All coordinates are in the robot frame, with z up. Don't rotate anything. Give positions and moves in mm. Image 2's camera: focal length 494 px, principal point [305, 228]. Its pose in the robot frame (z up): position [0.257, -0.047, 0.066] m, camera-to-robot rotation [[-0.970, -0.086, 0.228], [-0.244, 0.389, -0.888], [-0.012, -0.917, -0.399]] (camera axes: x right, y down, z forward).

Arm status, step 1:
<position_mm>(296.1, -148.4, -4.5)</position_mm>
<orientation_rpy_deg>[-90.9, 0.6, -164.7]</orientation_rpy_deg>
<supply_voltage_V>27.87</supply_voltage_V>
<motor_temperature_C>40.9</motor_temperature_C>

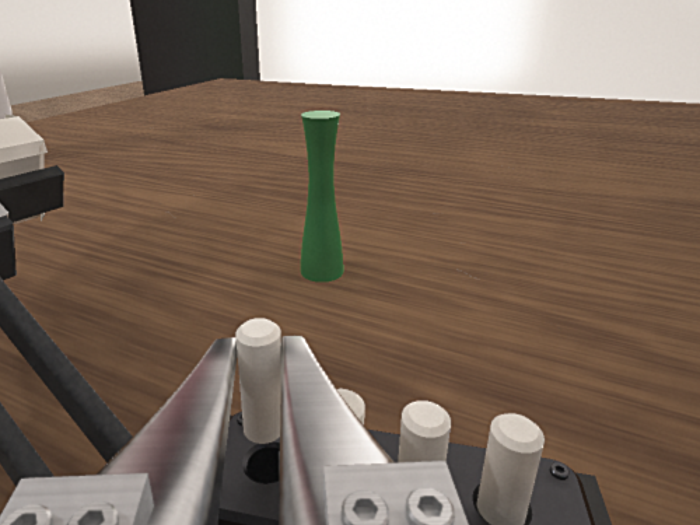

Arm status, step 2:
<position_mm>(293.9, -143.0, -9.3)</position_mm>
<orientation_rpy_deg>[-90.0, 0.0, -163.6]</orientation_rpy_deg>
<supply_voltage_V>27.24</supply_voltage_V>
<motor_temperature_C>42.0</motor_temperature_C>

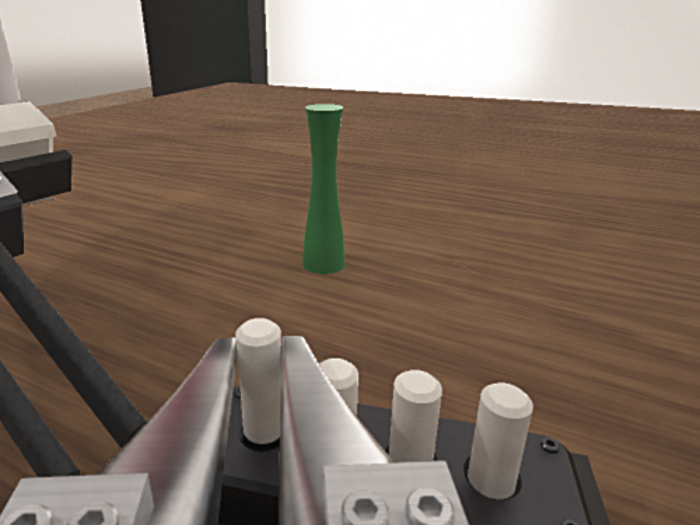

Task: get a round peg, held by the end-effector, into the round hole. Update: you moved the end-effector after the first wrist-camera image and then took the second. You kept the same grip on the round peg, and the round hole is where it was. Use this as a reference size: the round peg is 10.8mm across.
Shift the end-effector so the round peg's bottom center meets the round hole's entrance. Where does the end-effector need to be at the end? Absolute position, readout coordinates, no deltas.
(294.0, -143.1, -9.5)
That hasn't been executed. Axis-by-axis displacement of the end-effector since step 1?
(-2.2, 5.4, -4.8)
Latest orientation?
[-90.0, 0.0, -163.6]
